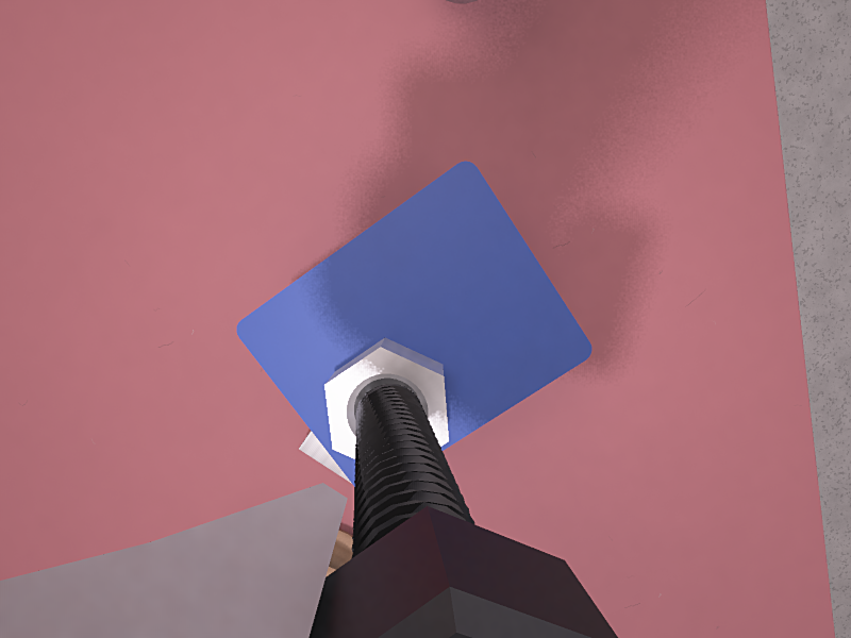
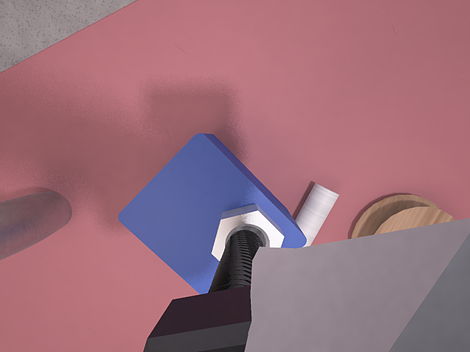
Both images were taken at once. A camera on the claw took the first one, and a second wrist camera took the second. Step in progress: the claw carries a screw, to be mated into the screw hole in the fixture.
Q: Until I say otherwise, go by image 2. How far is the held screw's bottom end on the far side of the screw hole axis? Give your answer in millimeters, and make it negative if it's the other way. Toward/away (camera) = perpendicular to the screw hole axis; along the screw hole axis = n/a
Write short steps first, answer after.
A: Image 2: tip at [245, 247], screw hole at [247, 245]
Image 1: tip at [389, 414], screw hole at [387, 413]
Let g be the gap along the axis, d the offset away from image 2's camera, and s the offset to the right in image 2
s ≈ -1.4 mm
In image 2 it looks 0.9 mm out along the axis: 0.43 g + 0.9 d + 0.01 s = 0.9
In image 1 it looks 0.9 mm across the axis (right is positive): -0.99 d + 0.16 s = 0.9
Solving: g = 4.5 mm, d = -1.1 mm
Final answer: -1.1
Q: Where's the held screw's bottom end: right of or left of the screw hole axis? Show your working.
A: Tip at [245, 247], screw hole at [247, 245]
Gap along the axis ≈ 4.5 mm
Pushed straight in, it lands at [244, 243]
Its miss has a component of 2.6 px left
Scale that way ≈ 1.8 px/mm
Offset = 2.6 / 1.8 = 1.4 mm
Final answer: Left
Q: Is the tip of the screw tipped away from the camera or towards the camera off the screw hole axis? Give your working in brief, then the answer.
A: If it were straight, the screw would be seen about 26° from end-on
It's seen about 17° from end-on
Its tail end leans 26 - 17 = 9° towards the camera, so its tip points away from the camera
Final answer: Away
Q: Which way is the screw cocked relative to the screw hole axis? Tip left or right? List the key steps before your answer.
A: Tip at [245, 247]
50 mm back along its center line: [239, 294]
If it were straight, that would be at [249, 316]
The difference has a component of 8.4 px left
At about 3.03 px/mm, that's 8.4 / 3.03 = 2.8 mm
Its tail end leans asin(2.8 / 50) = 3° that way, so its tip points right
Final answer: Right
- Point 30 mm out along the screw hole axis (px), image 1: [374, 461]
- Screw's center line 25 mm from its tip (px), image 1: [396, 451]
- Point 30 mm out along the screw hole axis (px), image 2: [250, 276]
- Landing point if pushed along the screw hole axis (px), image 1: [391, 409]
